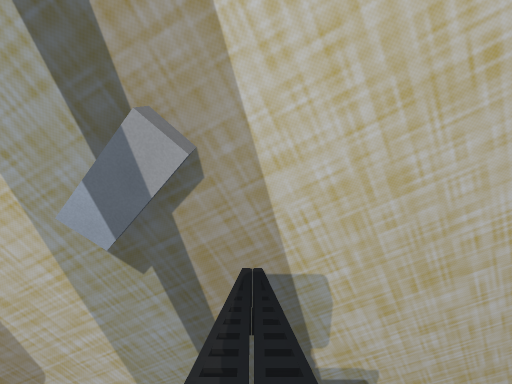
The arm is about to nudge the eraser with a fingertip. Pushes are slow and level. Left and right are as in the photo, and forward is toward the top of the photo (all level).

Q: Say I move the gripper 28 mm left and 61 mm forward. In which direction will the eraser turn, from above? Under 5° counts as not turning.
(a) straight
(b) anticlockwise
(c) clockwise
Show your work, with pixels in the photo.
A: The push goes from (252, 277) to (165, 132).
In the photo, it goes mostly up.
The center of mass is at (126, 182).
The push's line passes right of the center of mass.
Pushing up, right of the center of mass, turns it counterclockwise.
Answer: b

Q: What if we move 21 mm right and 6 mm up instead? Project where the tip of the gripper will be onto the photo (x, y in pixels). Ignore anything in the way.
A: (303, 286)

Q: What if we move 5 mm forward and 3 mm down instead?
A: (252, 262)

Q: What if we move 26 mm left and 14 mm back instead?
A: (195, 301)
